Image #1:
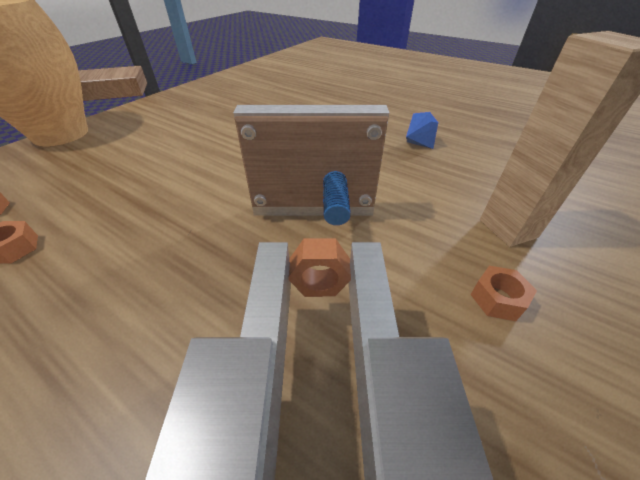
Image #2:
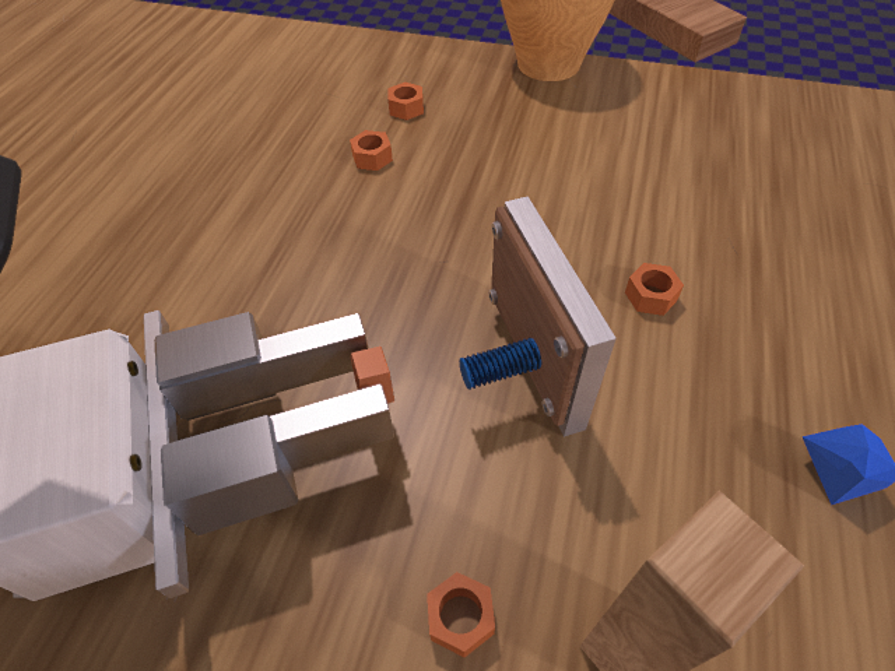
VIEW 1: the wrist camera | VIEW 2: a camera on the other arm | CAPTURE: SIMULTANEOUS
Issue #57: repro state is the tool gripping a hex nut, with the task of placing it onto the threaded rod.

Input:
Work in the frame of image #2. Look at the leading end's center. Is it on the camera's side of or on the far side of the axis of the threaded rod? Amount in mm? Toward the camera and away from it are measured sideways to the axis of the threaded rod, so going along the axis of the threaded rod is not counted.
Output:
Far side, 2.5 mm
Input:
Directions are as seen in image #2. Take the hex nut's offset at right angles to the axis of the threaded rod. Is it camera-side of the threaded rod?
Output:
No.
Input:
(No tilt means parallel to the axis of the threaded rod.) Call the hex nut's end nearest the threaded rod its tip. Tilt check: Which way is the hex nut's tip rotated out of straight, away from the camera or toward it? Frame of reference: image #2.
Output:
The tip is rotated 3.2° away from the camera.
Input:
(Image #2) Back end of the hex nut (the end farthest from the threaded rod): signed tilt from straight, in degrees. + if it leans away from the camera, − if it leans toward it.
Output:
-3.2°
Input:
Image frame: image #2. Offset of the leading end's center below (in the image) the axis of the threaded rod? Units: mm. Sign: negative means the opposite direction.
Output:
-7.3
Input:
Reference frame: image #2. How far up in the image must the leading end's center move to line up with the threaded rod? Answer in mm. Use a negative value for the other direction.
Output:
-7.3
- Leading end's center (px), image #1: [319, 257]
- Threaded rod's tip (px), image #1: [337, 216]
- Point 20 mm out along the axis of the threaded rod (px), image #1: [339, 249]
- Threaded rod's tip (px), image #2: [464, 374]
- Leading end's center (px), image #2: [386, 374]
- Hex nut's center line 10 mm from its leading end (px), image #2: [358, 381]
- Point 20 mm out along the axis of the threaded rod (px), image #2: [408, 390]
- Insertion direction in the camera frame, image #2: [0.95, -0.27, 0.17]
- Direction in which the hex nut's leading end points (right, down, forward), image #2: [0.95, -0.23, 0.22]
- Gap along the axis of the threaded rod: 25.7 mm
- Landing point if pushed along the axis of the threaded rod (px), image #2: [457, 354]
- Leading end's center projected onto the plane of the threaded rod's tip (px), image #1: [319, 213]
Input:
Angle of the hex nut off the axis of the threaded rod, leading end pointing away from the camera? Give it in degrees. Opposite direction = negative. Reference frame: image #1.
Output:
3.8
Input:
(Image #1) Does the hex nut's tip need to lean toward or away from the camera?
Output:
It needs to lean toward the camera.
